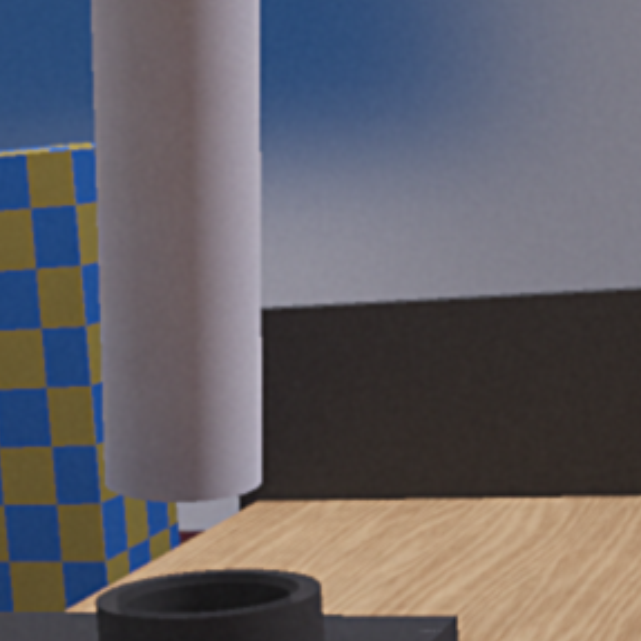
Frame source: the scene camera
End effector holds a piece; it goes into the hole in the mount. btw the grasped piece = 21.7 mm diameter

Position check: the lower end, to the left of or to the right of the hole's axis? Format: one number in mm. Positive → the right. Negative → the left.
-2.2

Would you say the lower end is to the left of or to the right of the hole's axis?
left

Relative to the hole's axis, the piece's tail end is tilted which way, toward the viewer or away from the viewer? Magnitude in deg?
toward, 7°

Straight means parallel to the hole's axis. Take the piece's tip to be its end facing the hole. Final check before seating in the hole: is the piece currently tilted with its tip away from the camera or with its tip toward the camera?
It is tilted with its tip 7° away from the camera.

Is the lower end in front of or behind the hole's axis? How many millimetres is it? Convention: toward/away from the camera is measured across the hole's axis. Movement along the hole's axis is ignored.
behind, 14.3 mm

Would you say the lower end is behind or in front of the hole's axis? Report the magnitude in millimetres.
behind, 14.3 mm

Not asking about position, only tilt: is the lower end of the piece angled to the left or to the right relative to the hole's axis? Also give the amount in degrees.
left, 3°

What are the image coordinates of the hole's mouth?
(207, 592)

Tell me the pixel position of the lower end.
(183, 480)

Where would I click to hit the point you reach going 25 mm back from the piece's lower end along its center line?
(180, 302)

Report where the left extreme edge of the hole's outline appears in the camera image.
(124, 598)

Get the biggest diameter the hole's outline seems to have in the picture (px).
167 px

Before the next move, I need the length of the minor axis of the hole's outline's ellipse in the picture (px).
34 px

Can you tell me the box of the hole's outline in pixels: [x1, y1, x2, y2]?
[124, 574, 290, 611]

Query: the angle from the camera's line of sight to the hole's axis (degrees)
78°

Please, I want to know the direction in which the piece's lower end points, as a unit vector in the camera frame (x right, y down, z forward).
[0.03, 0.95, 0.30]

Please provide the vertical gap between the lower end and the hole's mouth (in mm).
13.1 mm

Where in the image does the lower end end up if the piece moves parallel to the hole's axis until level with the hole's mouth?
(190, 572)

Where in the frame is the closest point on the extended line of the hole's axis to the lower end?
(200, 495)

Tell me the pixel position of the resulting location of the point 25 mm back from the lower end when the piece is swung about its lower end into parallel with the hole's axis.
(169, 300)
